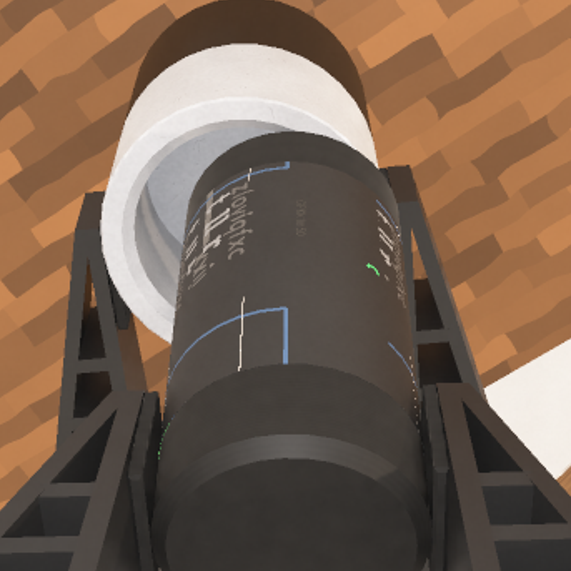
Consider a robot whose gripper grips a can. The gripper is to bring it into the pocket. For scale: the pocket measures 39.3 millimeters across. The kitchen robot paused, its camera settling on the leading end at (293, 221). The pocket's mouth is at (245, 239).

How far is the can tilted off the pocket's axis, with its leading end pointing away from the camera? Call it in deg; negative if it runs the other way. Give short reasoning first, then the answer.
If it were straight, the can would be seen about 23° from end-on
It's seen about 32° from end-on
Its back end leans 32 - 23 = 9° farther from the camera, so its leading end points closer to the camera
Answer: -9

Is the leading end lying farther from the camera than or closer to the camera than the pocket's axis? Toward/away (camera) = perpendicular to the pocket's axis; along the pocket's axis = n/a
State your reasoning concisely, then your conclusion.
Leading end at (293, 221), pocket at (245, 239)
Gap along the axis ≈ 9.0 mm
Pushed straight in, it lands at (292, 201)
Its miss has a component of 38.8 px closer to the camera
Scale that way ≈ 5.35 px/mm
Offset = 38.8 / 5.35 = 7.3 mm
Answer: closer

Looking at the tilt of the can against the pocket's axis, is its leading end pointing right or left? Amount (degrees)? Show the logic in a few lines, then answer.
Leading end at (293, 221)
50 mm back along its center line: (292, 412)
If it were straight, that would be at (298, 366)
The difference has a component of 5.7 px left
At about 7.19 px/mm, that's 5.7 / 7.19 = 0.8 mm
Its back end leans asin(0.8 / 50) = 1° that way, so its leading end points right
Answer: right, 1°

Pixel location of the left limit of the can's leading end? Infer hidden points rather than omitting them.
(199, 219)

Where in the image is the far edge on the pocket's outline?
(246, 338)

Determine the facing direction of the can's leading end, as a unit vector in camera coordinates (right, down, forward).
[-0.03, -0.68, 0.74]

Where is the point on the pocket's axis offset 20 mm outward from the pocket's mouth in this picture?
(243, 289)

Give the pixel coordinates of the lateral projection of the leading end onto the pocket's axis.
(244, 260)

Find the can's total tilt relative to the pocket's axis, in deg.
9°
